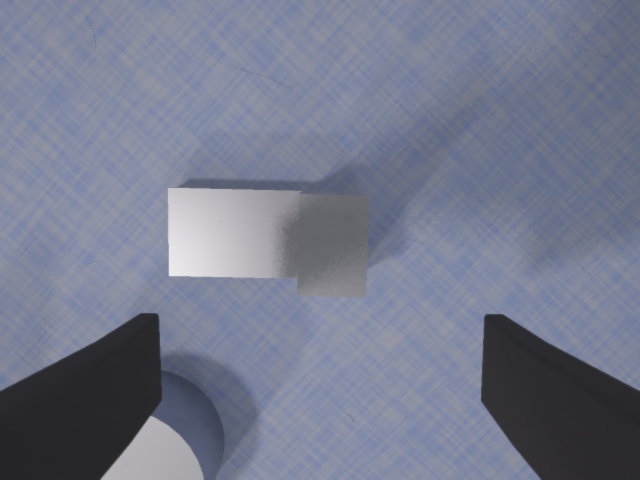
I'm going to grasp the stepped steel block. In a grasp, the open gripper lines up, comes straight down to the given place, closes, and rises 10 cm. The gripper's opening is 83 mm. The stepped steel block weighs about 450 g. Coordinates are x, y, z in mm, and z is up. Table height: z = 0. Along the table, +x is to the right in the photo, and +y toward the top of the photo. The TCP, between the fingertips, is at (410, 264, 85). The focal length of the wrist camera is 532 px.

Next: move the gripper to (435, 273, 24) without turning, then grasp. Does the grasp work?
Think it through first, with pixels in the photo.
Open fingertips: (275, 277) and (500, 278)
Their height above the table: 24 mm
Way in: clear.
The fingers overlap it by 19 mm from their tips.
Width at the pads: 24 mm
Once gripped, the pads press on it head-on.
Weight: about 450 g
Center of mass: (291, 235), 20 mm horizontally from the middle of where it's gripped
The pads can hold that.
Answer: Yes.
